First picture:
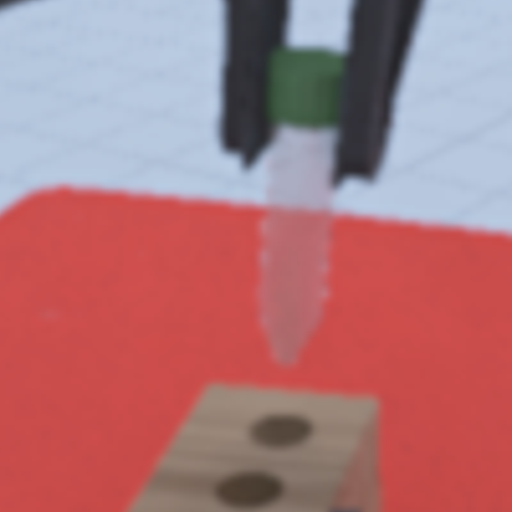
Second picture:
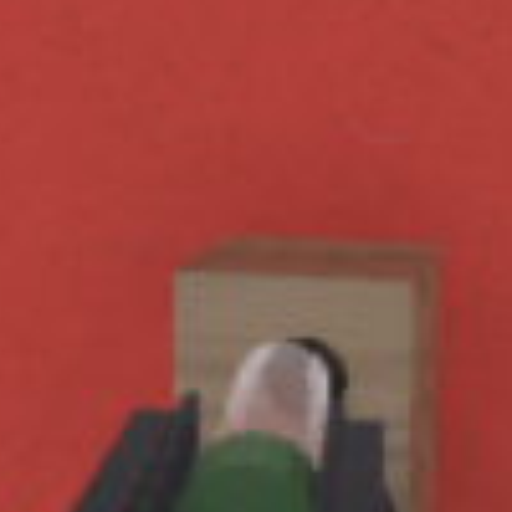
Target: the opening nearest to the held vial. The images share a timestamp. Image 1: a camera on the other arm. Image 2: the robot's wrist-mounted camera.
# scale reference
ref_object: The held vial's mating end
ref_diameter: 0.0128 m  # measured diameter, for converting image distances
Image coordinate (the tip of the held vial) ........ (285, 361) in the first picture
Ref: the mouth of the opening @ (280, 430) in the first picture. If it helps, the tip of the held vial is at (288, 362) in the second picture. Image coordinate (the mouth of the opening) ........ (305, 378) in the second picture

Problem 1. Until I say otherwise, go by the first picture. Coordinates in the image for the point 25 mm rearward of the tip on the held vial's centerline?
(295, 252)
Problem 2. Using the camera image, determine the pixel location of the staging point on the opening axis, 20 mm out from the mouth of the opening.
(274, 343)
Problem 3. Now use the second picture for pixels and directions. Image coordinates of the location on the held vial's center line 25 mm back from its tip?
(275, 416)
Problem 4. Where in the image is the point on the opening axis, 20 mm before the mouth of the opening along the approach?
(276, 415)
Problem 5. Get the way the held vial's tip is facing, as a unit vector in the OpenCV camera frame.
[0.00, -0.25, 0.97]
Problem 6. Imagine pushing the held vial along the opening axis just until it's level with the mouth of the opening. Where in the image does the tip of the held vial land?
(306, 342)
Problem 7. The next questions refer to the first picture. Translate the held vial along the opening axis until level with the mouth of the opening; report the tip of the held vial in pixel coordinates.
(289, 416)
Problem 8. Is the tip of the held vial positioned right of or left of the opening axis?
Right
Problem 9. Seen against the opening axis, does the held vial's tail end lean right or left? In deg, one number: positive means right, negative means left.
+7
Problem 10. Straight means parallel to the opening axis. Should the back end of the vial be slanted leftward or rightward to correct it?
It should be slanted leftward.
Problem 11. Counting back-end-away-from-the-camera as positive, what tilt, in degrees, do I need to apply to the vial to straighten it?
4 degrees
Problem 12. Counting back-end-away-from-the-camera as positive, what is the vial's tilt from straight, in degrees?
-4 degrees
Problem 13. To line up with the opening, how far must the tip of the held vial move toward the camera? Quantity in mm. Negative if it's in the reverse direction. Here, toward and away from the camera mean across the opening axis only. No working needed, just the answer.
+5.5
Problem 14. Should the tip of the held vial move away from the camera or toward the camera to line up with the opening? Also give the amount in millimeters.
Toward, 5.5 mm
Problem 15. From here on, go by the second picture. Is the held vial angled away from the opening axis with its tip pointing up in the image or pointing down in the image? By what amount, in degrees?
Up, 2°
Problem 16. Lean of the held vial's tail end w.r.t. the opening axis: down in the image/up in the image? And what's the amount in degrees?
Down, 2°
